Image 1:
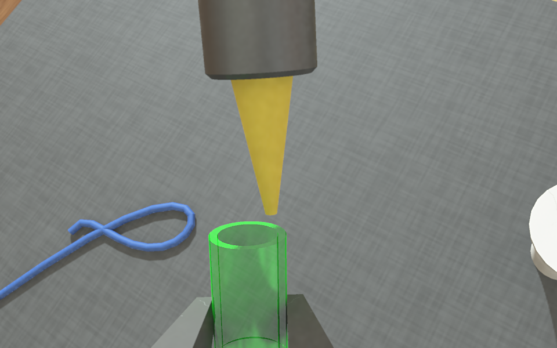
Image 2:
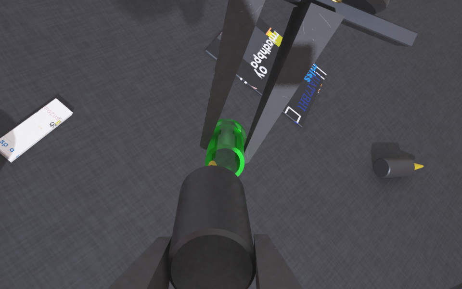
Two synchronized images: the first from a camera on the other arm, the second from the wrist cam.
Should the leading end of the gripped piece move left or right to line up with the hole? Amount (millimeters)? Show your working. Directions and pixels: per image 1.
Tip at [271, 213], hole at [247, 234]
Gap along the axis ≈ 4.2 mm
Pushed straight in, it lands at [271, 233]
Its miss has a component of 24.0 px right
Scale that way ≈ 5.02 px/mm
Offset = 24.0 / 5.02 = 4.8 mm
So: 4.8 mm left
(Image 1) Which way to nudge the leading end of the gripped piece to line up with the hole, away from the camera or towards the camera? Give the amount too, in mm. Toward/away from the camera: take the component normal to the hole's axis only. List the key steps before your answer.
Image 1: tip at [271, 213], hole at [247, 234]
Image 2: tip at [212, 163], hole at [224, 162]
Let g be the gap along the axis, d the offset away from image 1's camera, and s the offset to the right in image 1
s ≈ 4.8 mm
In image 1 it looks 3.9 mm out along the axis: 0.94 g + 0.35 d - 0.01 s = 3.9
In image 2 it looks 0.5 mm out along the axis: 0.36 g + 0.9 d - 0.23 s = 0.5
Solving: g = 4.2 mm, d = 0.1 mm
So: 0.1 mm towards
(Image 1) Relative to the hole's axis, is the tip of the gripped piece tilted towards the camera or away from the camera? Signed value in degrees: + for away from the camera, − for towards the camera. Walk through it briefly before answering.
If it were straight, the gripped piece would be seen about 72° from end-on
It's seen about 70° from end-on
Its back end leans 72 - 70 = 2° towards the camera, so its tip points away from the camera
So: 2
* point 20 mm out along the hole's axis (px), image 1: [244, 134]
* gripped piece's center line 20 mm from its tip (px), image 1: [264, 112]
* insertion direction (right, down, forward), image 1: [0.01, 0.97, 0.24]
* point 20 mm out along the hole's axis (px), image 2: [223, 183]
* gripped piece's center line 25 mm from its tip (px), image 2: [212, 191]
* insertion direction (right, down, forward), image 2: [0.01, -0.32, 0.95]
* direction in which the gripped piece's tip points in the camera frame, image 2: [-0.04, -0.32, 0.95]
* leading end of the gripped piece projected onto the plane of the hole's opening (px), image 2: [213, 159]
